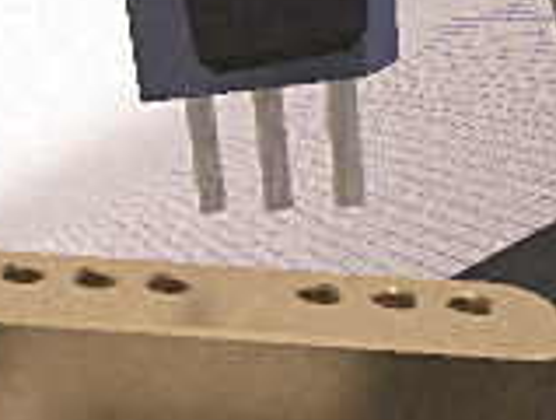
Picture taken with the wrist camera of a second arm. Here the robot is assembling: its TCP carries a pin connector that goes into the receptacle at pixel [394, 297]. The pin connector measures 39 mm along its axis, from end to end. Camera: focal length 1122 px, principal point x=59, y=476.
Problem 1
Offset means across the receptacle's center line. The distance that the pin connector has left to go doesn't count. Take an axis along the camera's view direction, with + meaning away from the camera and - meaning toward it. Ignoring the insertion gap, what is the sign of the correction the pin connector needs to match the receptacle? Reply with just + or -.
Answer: -
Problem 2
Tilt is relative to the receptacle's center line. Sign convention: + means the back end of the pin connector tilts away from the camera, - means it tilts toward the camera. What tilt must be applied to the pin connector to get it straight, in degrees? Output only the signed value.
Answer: -6
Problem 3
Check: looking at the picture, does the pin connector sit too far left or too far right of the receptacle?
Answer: Too far left
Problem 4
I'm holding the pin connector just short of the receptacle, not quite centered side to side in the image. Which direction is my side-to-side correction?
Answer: Rightward.
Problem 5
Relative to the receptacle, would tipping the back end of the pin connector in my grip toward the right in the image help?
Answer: Yes
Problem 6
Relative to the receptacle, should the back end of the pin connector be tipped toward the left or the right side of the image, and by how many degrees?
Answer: Toward the right side, 14 degrees
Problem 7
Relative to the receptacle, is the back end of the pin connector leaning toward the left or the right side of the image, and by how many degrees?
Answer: Toward the left side, 14 degrees
